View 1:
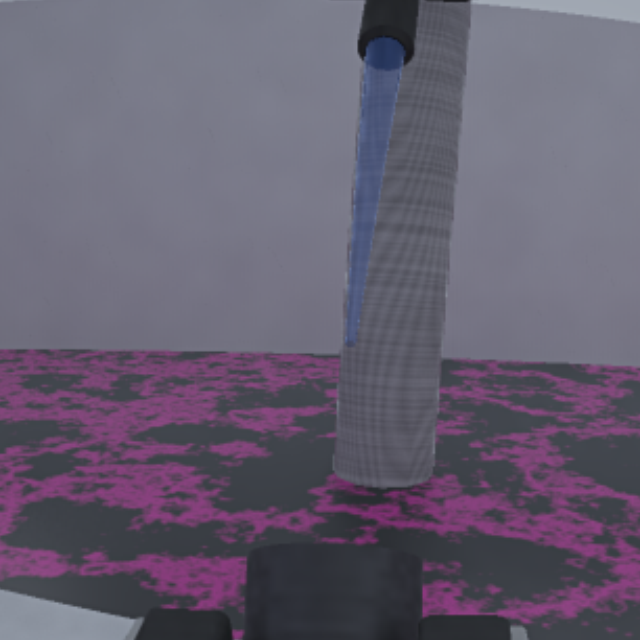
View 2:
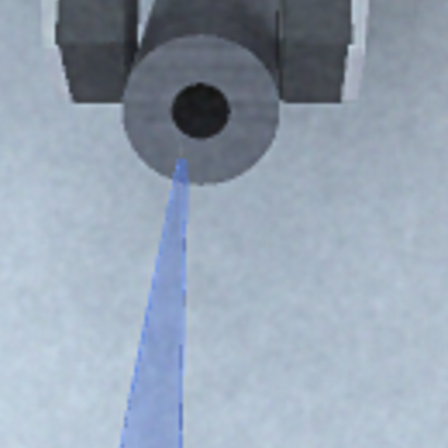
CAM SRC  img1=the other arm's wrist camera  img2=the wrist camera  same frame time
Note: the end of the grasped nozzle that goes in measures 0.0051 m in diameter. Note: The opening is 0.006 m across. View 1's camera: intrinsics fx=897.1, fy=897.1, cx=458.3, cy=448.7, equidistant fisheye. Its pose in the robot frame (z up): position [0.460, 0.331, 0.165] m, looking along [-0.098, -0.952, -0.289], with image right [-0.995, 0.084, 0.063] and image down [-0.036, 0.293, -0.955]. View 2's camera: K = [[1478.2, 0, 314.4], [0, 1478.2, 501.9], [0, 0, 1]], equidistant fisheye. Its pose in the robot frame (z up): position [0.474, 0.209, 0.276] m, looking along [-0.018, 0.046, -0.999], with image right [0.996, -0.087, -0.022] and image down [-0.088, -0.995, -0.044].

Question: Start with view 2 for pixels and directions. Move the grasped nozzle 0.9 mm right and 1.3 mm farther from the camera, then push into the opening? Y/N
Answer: No. Swing the grasped nozzle's back end 12° closer to the camera, pivoting on its tip. Then make that move, and push it straight in.
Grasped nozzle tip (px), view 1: (350, 343)
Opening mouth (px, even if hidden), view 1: (335, 560)
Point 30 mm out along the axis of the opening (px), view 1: (349, 269)
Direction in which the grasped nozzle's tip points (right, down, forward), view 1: [-0.02, 0.87, -0.49]
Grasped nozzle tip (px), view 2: (182, 163)
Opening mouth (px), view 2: (200, 111)
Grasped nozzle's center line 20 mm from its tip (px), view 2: (167, 292)
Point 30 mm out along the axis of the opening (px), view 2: (186, 213)
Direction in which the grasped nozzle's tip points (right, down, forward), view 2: [-0.01, -0.69, 0.73]
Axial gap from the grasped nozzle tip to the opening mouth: 20.9 mm
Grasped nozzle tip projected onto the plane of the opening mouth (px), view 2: (193, 98)
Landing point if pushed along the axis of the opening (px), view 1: (341, 557)
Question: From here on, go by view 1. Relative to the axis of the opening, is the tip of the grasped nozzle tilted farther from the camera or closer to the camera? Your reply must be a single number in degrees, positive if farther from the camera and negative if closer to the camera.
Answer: -12
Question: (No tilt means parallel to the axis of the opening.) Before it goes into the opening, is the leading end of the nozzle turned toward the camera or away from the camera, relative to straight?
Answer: toward
